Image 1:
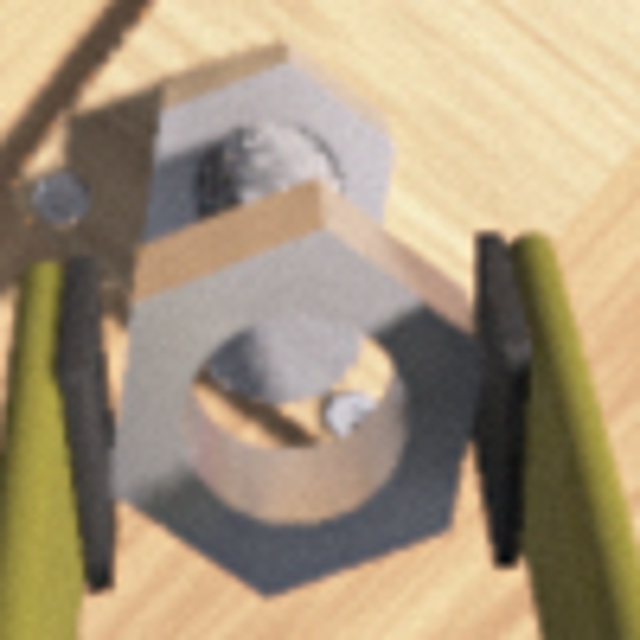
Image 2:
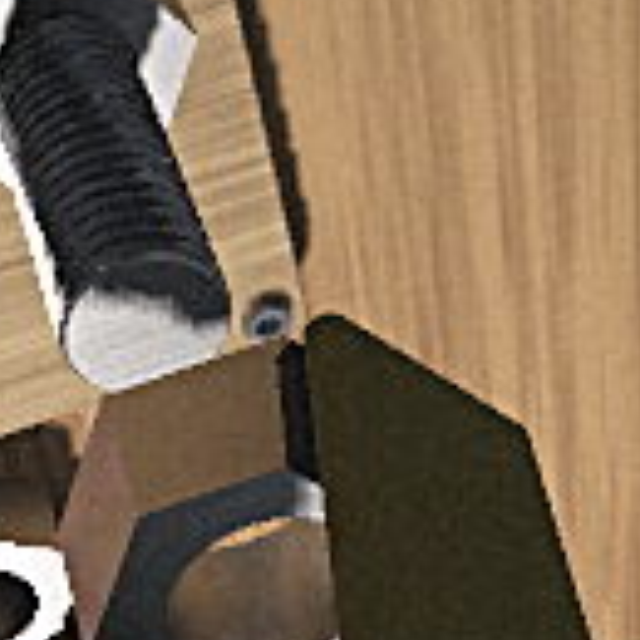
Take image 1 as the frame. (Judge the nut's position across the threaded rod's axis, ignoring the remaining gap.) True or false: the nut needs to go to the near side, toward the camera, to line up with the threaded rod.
False

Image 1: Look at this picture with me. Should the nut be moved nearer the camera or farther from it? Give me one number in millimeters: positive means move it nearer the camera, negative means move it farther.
-3.8 mm
